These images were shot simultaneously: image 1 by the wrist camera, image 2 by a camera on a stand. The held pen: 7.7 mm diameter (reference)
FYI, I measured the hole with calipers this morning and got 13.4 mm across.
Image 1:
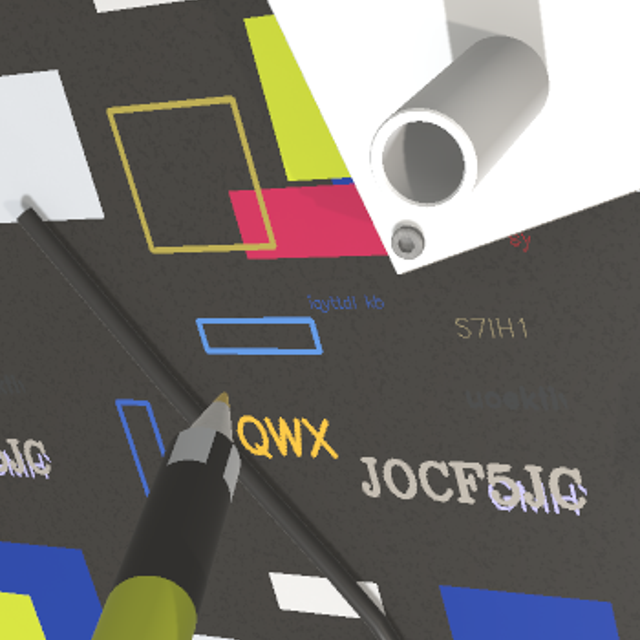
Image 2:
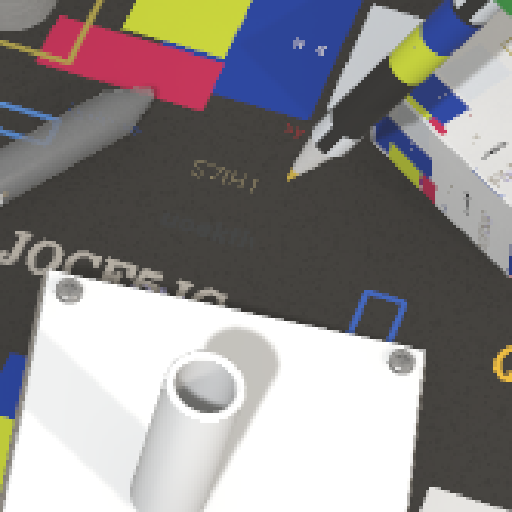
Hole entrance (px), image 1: [422, 163]
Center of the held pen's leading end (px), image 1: [224, 395]
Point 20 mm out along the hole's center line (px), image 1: [380, 205]
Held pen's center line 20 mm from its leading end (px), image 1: [197, 475]
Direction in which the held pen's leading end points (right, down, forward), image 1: [0.04, -0.32, 0.95]
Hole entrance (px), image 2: [205, 384]
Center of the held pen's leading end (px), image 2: [288, 178]
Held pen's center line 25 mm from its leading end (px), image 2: [350, 119]
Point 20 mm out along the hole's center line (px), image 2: [223, 335]
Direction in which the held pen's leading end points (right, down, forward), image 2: [-0.48, 0.33, 0.81]
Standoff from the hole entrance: 80.6 mm
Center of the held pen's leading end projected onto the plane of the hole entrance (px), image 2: [211, 395]
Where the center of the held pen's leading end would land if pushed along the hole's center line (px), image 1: [436, 173]

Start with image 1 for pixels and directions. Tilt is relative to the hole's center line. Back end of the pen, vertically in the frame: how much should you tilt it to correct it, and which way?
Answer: 3°, down

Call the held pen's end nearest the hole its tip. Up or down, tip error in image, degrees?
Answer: Down 3°

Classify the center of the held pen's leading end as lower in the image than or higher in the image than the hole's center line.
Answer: Lower

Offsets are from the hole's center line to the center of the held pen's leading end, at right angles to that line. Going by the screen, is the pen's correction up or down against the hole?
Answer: The correction is up on the screen.
